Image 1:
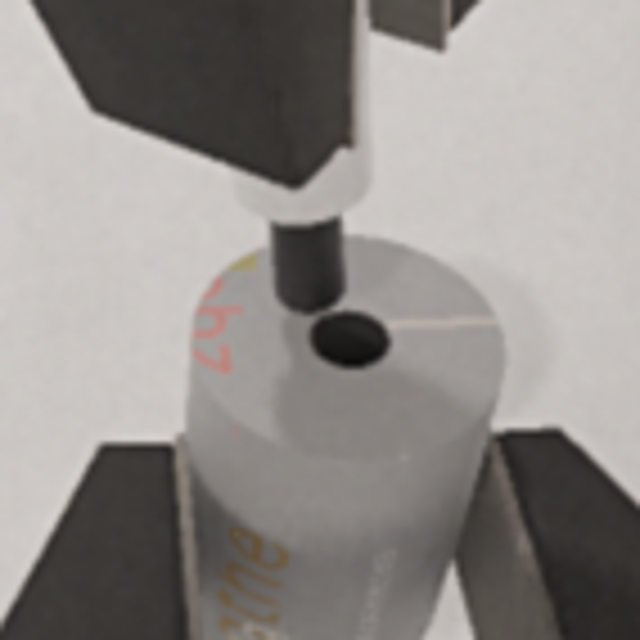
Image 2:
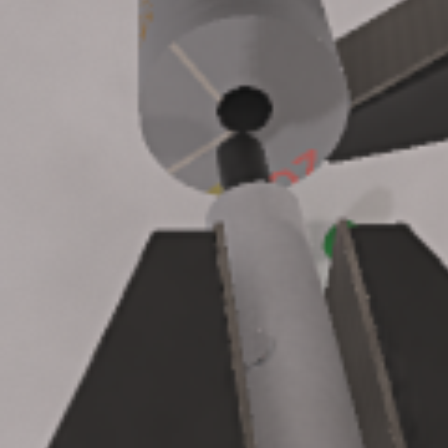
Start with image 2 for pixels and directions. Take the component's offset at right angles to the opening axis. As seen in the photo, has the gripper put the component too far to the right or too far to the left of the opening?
It has put it too far to the left.

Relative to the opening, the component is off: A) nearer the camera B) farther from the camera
B

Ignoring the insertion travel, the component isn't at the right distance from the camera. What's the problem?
It's too far from the camera.

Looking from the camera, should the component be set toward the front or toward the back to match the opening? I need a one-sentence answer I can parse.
It should be set toward the front.

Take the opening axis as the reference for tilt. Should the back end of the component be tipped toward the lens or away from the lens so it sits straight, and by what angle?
Toward the lens, 8°

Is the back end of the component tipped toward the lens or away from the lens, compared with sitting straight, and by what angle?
Away from the lens, 8°

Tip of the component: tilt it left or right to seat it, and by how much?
Right by 3°

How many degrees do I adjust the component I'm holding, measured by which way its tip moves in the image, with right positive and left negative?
3°
